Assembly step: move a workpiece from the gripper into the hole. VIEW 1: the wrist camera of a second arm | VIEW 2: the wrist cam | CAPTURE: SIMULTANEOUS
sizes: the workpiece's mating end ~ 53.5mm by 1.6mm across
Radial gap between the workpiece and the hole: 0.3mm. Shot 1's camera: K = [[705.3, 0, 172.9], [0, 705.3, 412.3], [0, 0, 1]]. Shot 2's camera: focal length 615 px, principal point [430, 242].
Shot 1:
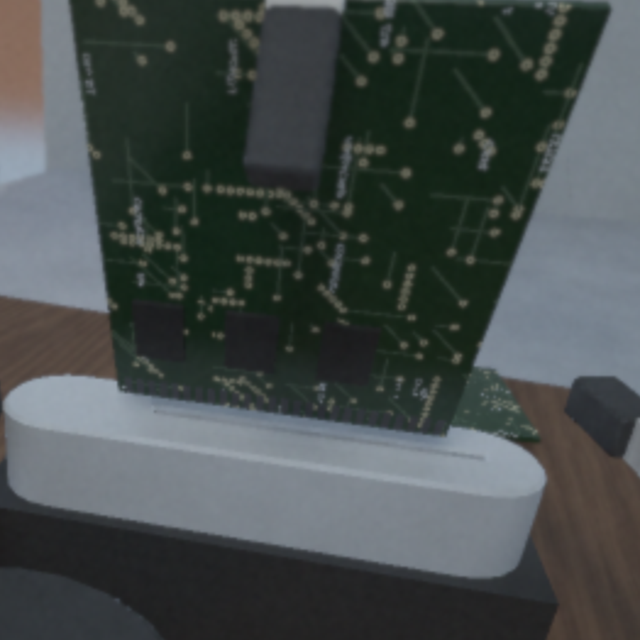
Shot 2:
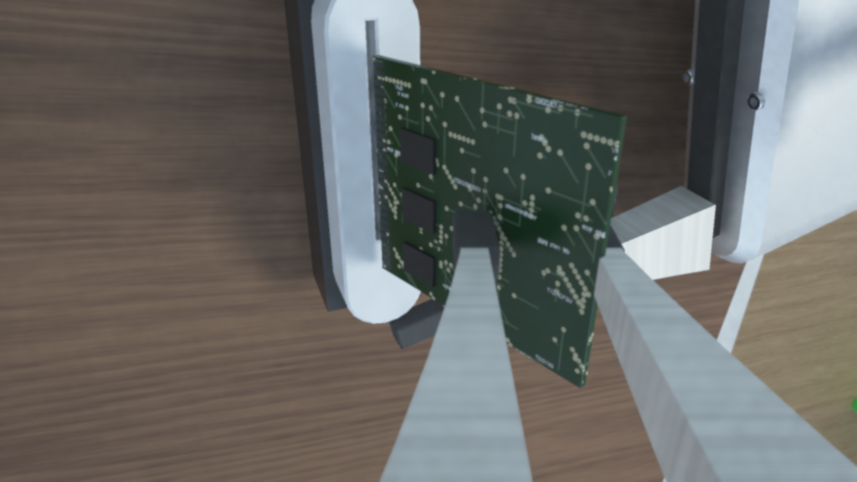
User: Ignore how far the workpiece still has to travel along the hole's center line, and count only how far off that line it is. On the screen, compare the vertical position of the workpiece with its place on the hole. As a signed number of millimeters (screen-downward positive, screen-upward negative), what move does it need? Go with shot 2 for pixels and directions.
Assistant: -6 mm

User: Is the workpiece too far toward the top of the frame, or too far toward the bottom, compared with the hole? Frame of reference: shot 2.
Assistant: Too far toward the bottom

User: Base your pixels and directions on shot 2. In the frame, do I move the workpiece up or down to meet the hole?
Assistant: up

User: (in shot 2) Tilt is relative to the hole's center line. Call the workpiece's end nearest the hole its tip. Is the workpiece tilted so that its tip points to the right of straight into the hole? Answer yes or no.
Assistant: no
